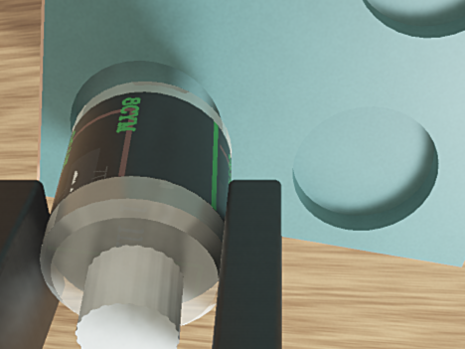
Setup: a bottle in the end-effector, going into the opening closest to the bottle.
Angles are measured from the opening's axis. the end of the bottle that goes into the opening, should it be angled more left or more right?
right
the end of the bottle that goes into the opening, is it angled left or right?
left
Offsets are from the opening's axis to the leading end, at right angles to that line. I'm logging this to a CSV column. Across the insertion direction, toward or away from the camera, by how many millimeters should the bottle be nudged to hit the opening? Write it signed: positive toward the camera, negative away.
-4
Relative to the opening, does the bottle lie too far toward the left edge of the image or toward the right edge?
It lies too far toward the right edge.
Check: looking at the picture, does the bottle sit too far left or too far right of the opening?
Too far right
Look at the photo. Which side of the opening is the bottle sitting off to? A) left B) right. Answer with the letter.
B
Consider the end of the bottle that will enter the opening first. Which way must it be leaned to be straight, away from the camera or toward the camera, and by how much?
Away from the camera, 4.9°
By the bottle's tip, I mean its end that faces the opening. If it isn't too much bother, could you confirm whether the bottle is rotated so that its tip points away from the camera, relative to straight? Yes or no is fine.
No
